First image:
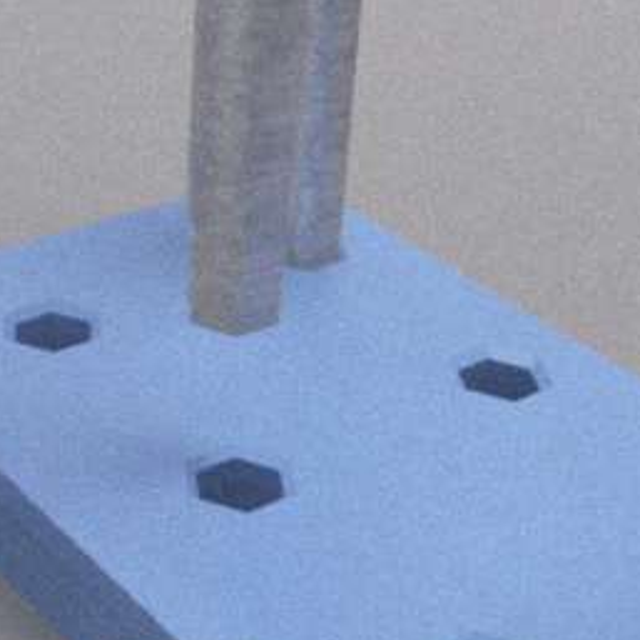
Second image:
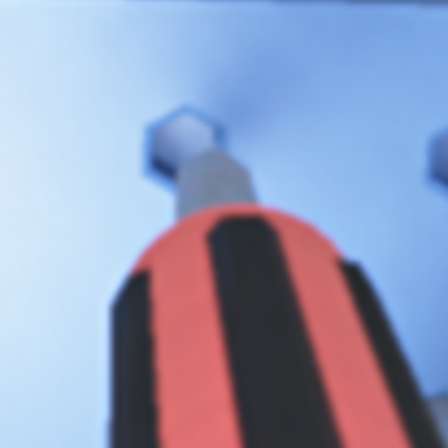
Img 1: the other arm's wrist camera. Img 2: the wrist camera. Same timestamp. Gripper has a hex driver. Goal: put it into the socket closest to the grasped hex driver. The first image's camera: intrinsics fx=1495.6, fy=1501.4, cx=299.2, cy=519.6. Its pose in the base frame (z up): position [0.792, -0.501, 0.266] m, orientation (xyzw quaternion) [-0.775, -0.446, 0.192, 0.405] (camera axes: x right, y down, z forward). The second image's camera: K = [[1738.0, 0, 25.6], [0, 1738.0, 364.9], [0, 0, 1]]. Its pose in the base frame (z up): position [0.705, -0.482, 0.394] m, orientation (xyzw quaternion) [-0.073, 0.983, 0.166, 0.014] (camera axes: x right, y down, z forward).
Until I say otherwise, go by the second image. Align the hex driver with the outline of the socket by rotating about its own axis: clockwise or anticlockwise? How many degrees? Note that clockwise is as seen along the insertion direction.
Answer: Anticlockwise, 2°
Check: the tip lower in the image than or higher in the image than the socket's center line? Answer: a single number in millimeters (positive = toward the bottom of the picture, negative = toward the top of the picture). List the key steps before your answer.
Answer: Tip at [211, 184], socket at [184, 152]
Gap along the axis ≈ 16.4 mm
Pushed straight in, it lands at [205, 153]
Its miss has a component of 1.2 px toward the bottom of the picture
Scale that way ≈ 7.99 px/mm
Offset = 1.2 / 7.99 = 0.2 mm
So: 0.2
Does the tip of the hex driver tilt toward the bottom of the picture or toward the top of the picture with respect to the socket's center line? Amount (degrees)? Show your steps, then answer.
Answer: Tip at [211, 184]
50 mm back along its center line: [240, 330]
If it were straight, that would be at [239, 313]
The difference has a component of 17.1 px toward the bottom of the picture
At about 10.91 px/mm, that's 17.1 / 10.91 = 1.6 mm
Its tail end leans asin(1.6 / 50) = 2° that way, so its tip points toward the top of the picture
So: Up, 2°
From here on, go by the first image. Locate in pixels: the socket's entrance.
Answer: [240, 476]
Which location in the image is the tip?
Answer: [231, 315]
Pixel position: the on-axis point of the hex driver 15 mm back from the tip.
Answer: [242, 159]
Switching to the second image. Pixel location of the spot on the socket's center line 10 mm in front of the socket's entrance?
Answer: [187, 170]
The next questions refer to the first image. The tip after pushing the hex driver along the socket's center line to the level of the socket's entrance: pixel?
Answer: [225, 463]
